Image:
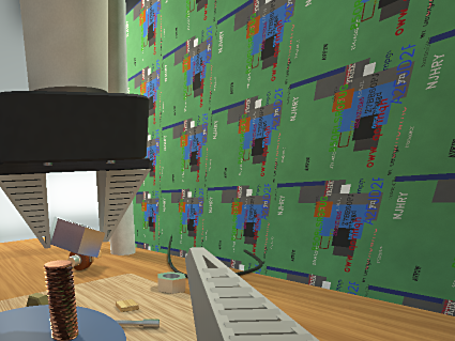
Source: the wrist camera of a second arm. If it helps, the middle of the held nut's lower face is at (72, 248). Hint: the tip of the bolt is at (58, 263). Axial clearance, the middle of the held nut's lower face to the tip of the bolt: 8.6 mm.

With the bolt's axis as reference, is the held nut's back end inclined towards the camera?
No
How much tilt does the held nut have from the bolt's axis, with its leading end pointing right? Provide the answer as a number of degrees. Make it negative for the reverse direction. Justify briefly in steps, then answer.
Leading end at (72, 248)
10 mm back along its center line: (76, 234)
If it were straight, that would be at (70, 234)
The difference has a component of 5.5 px right
At about 1.51 px/mm, that's 5.5 / 1.51 = 3.6 mm
Its back end leans asin(3.6 / 10) = 21° that way, so its leading end points left
=> -21
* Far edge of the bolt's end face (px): (58, 260)
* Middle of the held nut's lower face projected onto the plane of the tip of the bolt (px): (73, 261)
